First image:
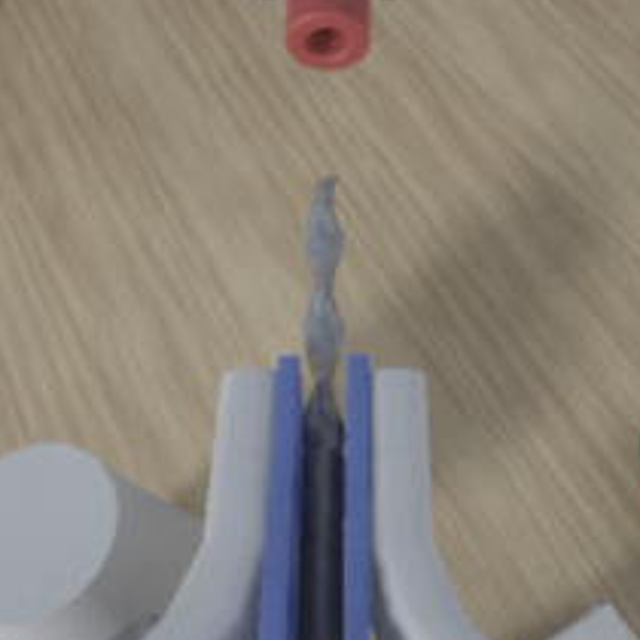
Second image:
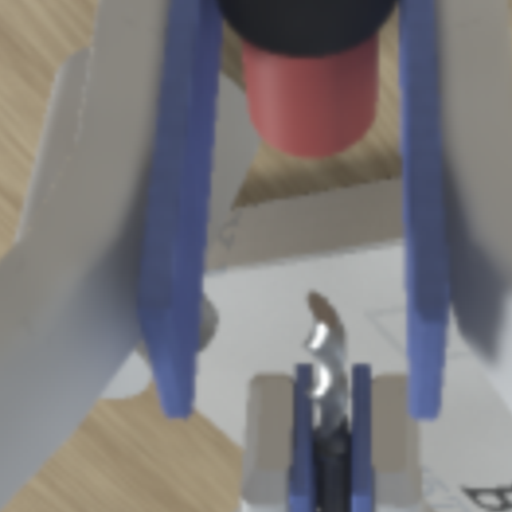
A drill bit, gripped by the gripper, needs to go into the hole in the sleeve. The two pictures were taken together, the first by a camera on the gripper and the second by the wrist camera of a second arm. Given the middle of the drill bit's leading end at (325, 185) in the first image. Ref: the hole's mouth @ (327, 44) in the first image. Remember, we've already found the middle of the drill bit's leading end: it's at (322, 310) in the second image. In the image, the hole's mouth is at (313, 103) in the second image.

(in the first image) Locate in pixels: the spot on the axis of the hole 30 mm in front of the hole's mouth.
(323, 263)
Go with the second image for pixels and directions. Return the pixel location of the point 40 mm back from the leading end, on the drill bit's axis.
(334, 482)
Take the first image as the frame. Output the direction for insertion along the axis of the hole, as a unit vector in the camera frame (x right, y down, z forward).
[0.01, -0.85, 0.52]
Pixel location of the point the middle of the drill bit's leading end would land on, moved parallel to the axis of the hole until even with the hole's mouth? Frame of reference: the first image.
(328, 13)
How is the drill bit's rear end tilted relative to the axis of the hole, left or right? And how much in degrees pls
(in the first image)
Right, 0.6 degrees
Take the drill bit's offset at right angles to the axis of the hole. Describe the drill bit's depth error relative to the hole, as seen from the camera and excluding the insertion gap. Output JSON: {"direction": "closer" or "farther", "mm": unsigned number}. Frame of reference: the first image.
{"direction": "closer", "mm": 5}
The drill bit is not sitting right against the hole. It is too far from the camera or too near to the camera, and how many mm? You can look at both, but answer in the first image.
Too near to the camera, by 5 mm.
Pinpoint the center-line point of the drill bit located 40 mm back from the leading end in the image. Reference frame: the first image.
(322, 580)
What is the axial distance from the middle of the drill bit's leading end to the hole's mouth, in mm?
24 mm
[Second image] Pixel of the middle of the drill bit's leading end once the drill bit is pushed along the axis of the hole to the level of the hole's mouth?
(315, 163)
